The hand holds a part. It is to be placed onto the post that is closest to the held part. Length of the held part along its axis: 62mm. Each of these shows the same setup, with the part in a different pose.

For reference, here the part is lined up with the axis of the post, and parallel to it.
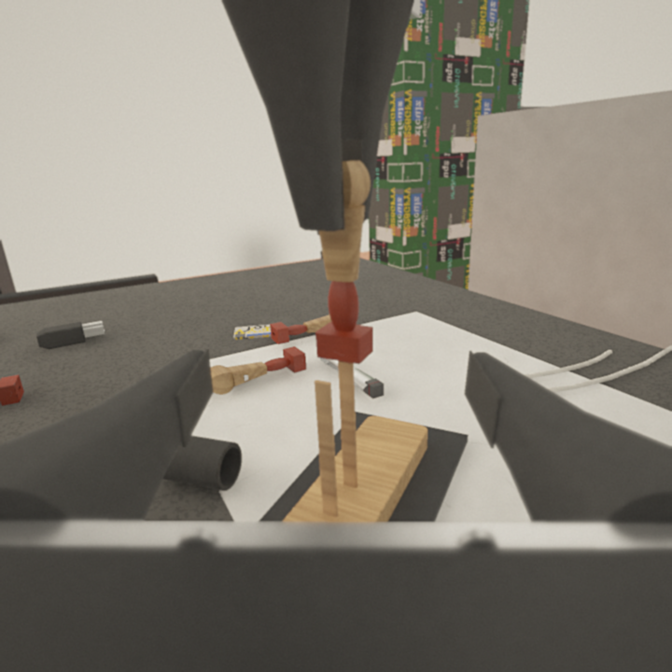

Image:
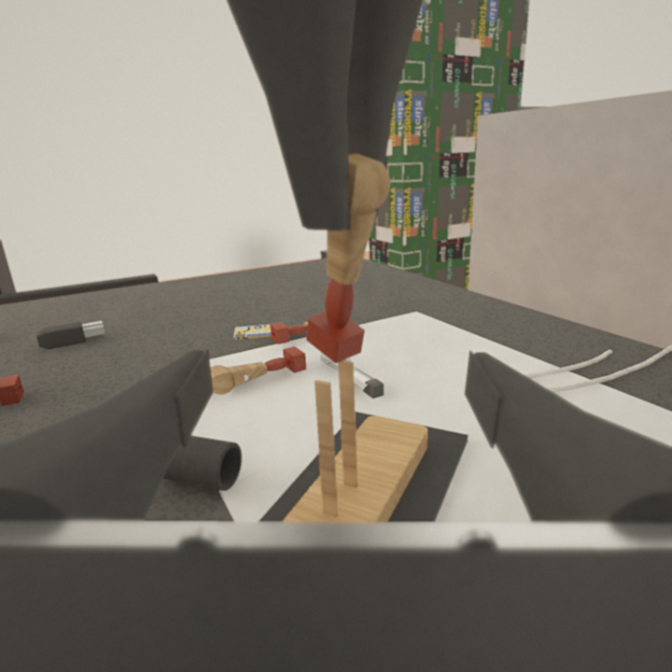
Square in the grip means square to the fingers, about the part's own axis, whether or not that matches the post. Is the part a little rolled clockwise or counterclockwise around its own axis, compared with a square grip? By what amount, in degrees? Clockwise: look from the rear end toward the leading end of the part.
22 degrees clockwise
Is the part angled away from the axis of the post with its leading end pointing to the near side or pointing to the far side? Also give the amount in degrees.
13 degrees to the far side
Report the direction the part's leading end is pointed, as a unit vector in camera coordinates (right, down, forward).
[-0.11, 0.84, 0.54]
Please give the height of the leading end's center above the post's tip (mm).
5.3

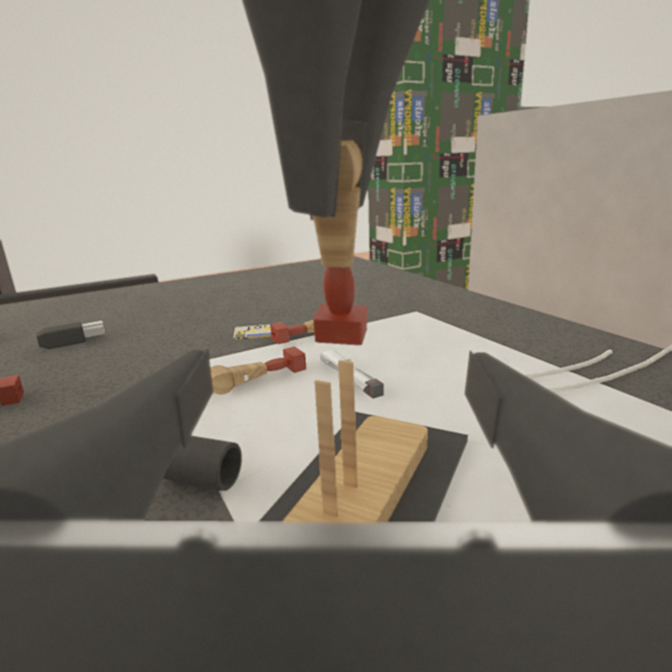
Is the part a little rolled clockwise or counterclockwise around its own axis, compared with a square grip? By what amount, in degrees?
14 degrees counterclockwise
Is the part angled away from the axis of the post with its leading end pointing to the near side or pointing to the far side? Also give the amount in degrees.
9 degrees to the far side
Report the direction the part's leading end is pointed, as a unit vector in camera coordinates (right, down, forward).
[0.04, 0.87, 0.49]
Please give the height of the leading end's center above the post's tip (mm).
8.4

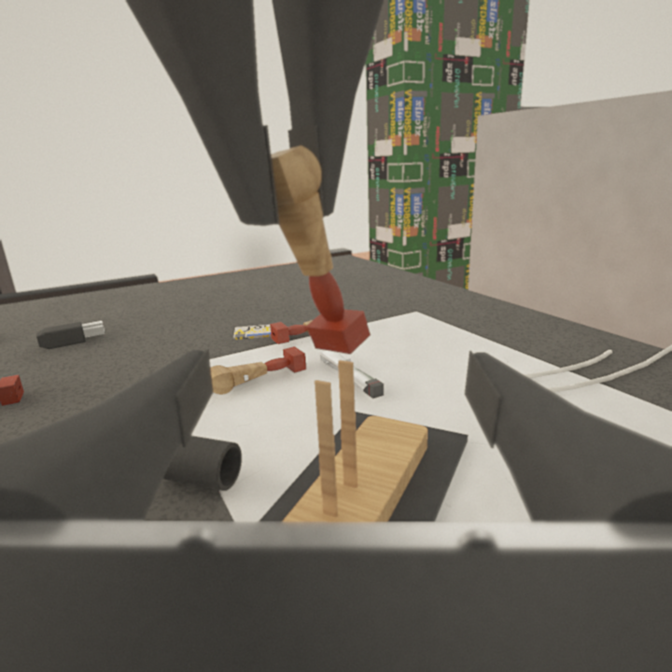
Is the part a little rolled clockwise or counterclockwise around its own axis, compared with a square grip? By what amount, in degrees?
8 degrees counterclockwise
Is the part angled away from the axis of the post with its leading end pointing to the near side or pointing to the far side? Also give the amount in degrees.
8 degrees to the far side
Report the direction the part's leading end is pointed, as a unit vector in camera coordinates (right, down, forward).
[0.29, 0.84, 0.46]
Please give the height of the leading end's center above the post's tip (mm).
8.1

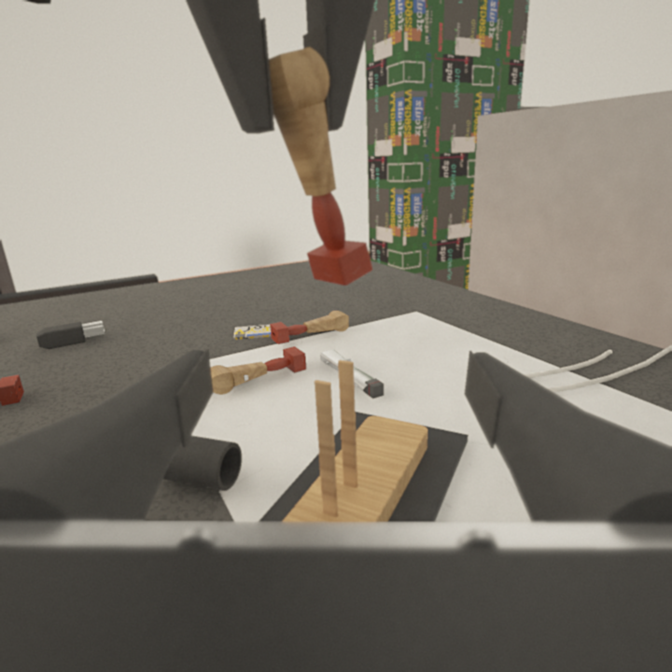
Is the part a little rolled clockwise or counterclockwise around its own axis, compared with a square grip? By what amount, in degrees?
12 degrees counterclockwise
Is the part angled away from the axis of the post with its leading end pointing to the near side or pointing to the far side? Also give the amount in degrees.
8 degrees to the far side
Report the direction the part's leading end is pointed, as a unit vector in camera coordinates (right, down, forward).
[0.25, 0.85, 0.46]
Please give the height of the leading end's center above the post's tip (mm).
31.2

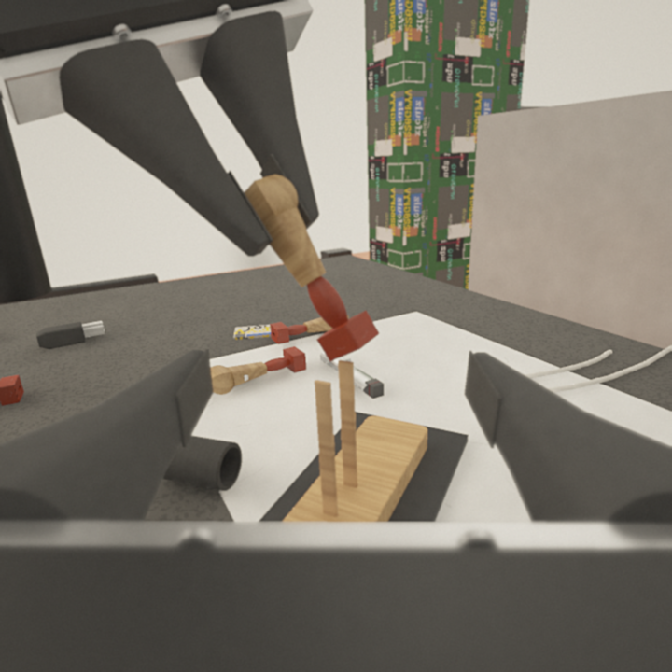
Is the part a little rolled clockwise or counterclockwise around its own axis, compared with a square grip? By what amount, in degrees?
16 degrees counterclockwise
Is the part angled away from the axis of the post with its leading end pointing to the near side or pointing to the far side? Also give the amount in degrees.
14 degrees to the near side
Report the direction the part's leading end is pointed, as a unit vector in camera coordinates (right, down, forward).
[0.51, 0.85, 0.09]
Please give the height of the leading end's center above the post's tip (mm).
5.7
